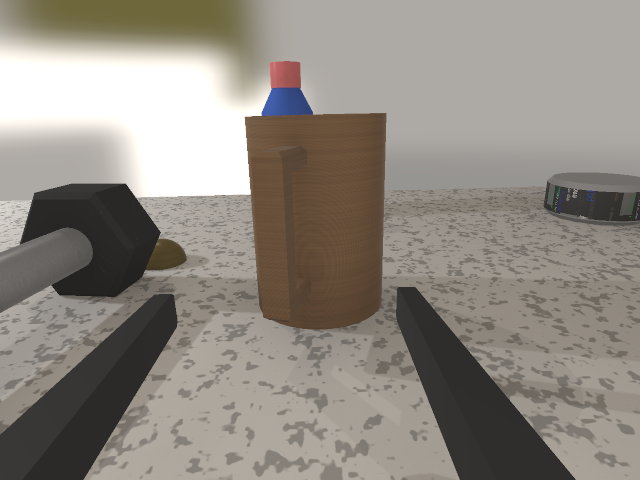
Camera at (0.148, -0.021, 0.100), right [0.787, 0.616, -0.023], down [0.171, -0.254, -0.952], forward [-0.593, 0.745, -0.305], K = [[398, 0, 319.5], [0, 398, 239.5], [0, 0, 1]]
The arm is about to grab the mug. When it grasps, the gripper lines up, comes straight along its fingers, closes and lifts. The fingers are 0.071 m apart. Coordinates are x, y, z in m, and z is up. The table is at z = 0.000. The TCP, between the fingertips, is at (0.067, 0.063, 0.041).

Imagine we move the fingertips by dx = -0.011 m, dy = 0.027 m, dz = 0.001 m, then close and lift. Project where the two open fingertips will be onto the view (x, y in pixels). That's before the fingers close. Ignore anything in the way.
(221, 272) and (404, 267)

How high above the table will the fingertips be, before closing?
0.042 m

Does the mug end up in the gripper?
No.

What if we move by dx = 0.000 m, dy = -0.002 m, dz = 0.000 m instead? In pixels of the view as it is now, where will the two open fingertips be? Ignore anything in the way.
(170, 310) and (393, 304)

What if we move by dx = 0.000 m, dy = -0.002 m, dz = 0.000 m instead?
(170, 311) and (393, 304)

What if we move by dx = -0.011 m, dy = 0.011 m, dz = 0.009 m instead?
(182, 263) and (383, 258)

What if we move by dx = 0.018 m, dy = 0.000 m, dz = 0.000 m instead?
(211, 325) and (451, 318)

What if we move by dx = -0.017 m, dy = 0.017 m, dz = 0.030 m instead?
(178, 200) and (378, 194)

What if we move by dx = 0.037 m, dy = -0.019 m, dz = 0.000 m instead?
(196, 383) and (502, 373)

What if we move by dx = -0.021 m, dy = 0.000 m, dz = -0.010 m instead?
(146, 318) and (344, 312)

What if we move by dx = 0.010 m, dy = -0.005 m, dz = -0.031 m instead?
(192, 411) and (413, 404)
